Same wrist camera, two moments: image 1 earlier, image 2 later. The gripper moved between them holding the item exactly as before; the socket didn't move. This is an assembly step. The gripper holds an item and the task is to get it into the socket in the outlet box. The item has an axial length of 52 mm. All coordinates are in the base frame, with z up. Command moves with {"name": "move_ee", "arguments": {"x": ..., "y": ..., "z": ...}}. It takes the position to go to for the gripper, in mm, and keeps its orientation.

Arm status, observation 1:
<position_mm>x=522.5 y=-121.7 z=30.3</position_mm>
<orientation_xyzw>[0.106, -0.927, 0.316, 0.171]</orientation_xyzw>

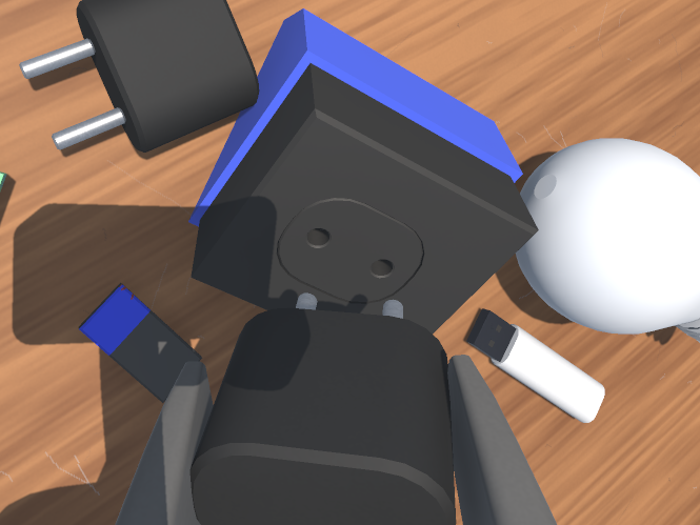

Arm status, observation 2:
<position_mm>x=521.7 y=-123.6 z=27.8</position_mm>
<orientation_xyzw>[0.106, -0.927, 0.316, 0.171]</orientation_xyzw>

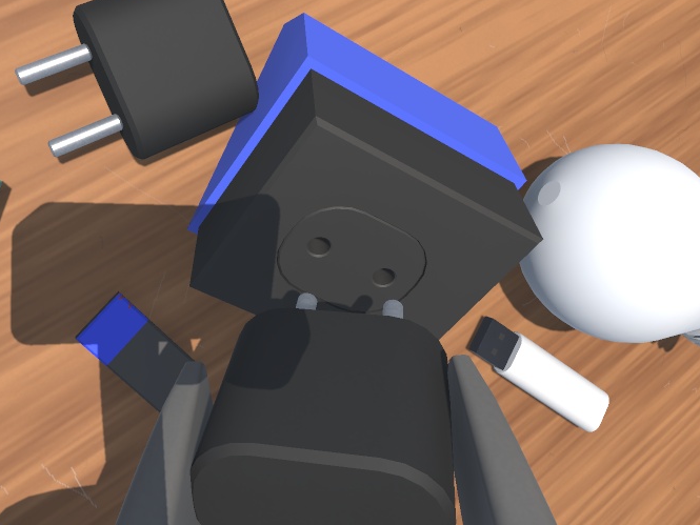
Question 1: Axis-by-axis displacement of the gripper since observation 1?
x=-0.8 y=-1.9 z=-2.5

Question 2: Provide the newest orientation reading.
[0.106, -0.927, 0.316, 0.171]
